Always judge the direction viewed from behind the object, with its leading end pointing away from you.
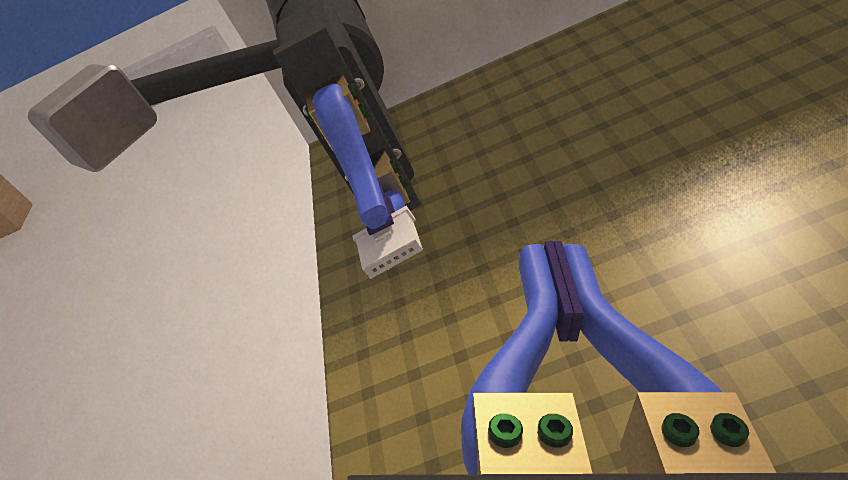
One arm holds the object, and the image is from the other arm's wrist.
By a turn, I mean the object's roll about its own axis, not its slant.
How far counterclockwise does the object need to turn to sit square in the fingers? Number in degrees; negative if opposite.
5
